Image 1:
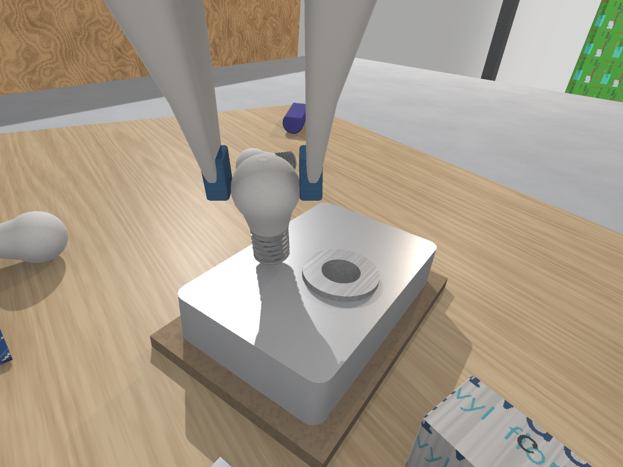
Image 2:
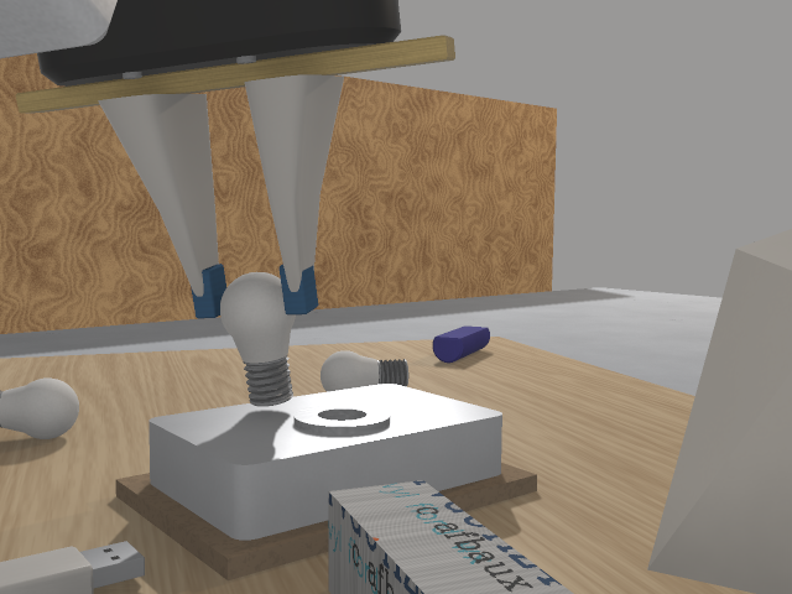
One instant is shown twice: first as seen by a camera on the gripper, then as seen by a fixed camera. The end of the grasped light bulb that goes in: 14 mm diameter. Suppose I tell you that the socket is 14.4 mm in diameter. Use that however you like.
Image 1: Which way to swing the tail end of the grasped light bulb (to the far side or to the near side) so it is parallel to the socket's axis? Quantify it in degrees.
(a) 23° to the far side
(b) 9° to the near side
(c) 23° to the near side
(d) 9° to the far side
d
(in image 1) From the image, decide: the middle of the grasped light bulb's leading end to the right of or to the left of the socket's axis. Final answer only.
left
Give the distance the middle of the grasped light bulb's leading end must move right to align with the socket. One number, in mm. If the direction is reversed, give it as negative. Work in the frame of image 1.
26.1
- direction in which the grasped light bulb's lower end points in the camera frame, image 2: [0.11, 0.97, 0.21]
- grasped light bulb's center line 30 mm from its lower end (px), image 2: [257, 305]
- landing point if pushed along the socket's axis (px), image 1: [271, 255]
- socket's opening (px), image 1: [341, 270]
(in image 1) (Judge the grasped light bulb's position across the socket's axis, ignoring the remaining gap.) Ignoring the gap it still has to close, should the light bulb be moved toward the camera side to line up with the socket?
Yes
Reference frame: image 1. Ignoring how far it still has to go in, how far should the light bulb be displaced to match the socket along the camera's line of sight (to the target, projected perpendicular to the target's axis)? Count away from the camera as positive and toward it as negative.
-5.7 mm
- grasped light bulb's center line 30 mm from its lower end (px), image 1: [265, 185]
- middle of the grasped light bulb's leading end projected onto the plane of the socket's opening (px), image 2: [271, 403]
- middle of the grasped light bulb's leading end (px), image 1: [271, 253]
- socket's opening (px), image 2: [342, 414]
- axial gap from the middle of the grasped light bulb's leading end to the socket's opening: 1.2 mm
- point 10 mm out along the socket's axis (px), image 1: [344, 248]
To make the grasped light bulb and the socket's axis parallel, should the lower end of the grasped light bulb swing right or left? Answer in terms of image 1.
left
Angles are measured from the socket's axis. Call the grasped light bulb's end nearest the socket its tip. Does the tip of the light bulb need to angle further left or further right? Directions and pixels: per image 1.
Further left
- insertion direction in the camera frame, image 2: [-0.01, 1.00, 0.09]
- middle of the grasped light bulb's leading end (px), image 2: [271, 399]
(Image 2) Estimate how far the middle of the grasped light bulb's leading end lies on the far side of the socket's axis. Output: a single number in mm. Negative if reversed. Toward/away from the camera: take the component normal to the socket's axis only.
16.4
